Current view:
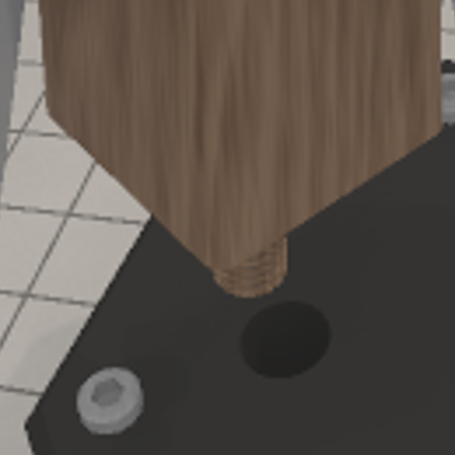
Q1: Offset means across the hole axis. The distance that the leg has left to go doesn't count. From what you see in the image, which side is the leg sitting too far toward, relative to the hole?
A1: The left

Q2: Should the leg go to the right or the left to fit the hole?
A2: It should go to the right.

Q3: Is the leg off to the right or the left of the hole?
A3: It's off to the left.

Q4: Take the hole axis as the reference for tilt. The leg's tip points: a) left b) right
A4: a

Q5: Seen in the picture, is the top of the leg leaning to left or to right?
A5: right
